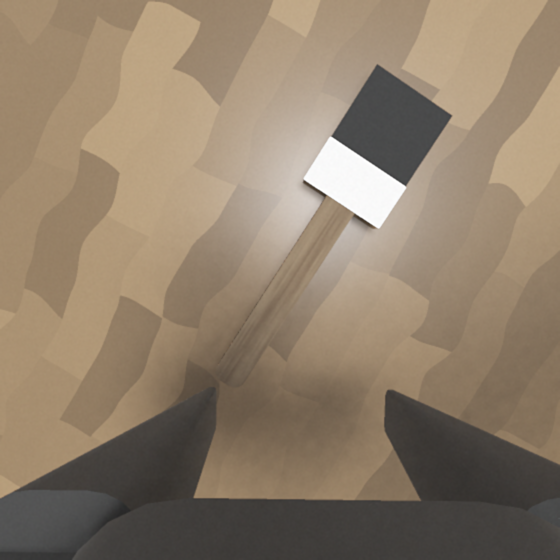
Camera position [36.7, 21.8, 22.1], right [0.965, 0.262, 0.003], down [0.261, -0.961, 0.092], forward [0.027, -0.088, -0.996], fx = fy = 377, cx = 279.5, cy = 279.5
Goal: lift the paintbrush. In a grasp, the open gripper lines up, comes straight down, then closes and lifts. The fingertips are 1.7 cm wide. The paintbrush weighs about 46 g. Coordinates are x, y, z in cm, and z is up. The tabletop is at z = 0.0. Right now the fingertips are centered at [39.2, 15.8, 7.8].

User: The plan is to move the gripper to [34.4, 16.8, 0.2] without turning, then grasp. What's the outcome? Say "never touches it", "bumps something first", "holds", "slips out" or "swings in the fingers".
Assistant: bumps something first
